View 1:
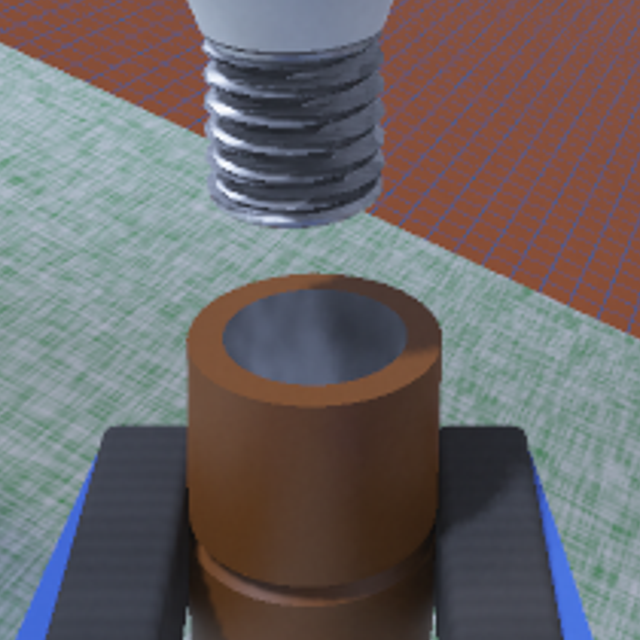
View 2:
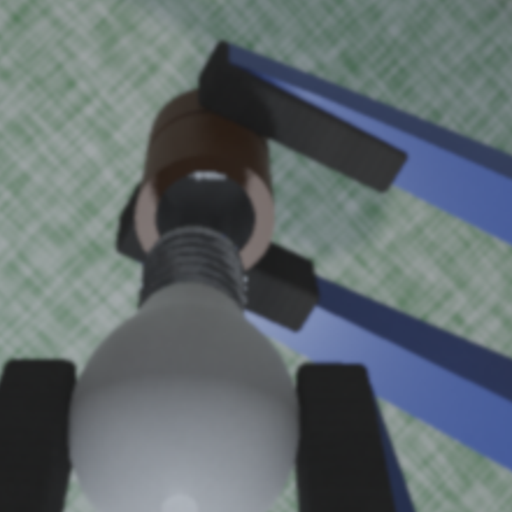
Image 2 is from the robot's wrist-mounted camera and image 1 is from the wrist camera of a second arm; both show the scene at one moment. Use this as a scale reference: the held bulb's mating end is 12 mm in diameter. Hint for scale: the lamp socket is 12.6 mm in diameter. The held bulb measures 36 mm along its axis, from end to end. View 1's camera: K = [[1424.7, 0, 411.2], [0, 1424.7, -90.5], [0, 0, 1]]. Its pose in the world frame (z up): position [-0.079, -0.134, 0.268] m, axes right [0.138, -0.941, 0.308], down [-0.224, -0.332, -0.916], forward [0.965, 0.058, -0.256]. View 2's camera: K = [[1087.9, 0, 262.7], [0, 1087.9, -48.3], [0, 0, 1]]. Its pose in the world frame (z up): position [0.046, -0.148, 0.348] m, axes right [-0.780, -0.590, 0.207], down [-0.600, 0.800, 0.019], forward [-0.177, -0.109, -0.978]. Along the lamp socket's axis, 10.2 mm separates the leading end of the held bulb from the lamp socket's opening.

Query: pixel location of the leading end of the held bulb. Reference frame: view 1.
x=296, y=191
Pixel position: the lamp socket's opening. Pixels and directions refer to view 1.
x=315, y=334
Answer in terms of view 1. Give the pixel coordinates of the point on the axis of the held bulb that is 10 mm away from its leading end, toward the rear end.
x=293, y=50
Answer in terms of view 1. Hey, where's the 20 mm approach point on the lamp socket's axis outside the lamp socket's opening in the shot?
x=318, y=55
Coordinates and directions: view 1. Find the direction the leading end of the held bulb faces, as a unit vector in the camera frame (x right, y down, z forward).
[0.00, 0.97, 0.24]
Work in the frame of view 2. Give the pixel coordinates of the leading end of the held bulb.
x=193, y=269
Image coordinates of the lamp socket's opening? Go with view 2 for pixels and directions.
x=205, y=219
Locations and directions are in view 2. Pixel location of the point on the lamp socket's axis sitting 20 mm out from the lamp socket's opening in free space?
x=201, y=310
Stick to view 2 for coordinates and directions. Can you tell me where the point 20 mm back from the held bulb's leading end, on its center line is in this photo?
x=186, y=383
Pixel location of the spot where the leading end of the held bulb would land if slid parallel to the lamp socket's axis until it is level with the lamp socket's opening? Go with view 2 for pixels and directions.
x=196, y=226
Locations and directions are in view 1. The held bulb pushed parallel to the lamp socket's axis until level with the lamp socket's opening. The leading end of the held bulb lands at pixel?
x=295, y=329
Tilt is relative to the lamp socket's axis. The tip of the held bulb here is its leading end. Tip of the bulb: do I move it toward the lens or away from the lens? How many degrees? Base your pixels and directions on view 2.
Away from the lens, 2°
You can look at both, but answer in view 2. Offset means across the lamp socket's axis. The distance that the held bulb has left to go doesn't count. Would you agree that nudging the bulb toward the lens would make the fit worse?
No
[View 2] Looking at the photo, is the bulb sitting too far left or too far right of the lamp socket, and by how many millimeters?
Too far left, 1.1 mm
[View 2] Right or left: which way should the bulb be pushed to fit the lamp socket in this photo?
It should be pushed to the right.
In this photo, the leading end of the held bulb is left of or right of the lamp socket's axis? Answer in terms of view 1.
left
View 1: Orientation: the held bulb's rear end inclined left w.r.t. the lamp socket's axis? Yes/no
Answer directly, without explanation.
yes
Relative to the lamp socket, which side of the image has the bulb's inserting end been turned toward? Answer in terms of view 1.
Right
